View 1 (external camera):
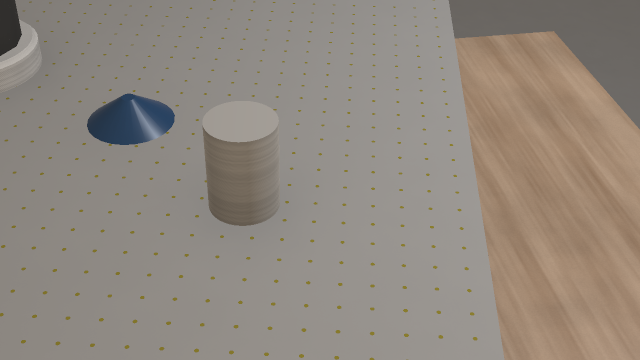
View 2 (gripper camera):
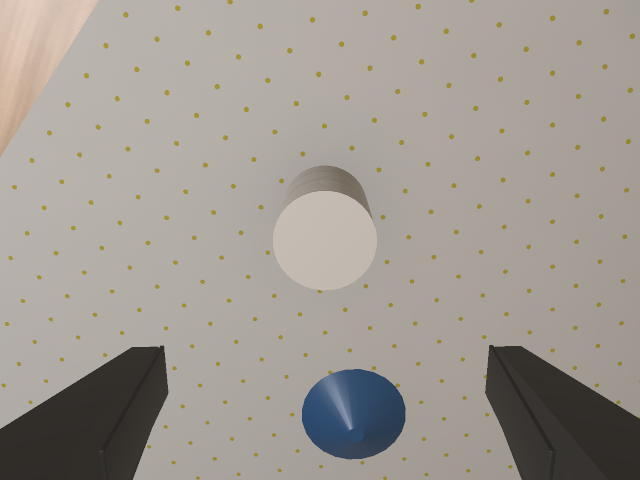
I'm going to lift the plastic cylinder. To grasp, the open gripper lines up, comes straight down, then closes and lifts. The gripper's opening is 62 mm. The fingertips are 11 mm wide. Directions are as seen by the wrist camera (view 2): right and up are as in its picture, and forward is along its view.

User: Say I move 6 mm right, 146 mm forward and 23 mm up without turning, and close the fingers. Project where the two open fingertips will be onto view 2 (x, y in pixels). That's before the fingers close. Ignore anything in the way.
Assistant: [265, 245] and [405, 245]

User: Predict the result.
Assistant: It's held firmly, and lifts cleanly.
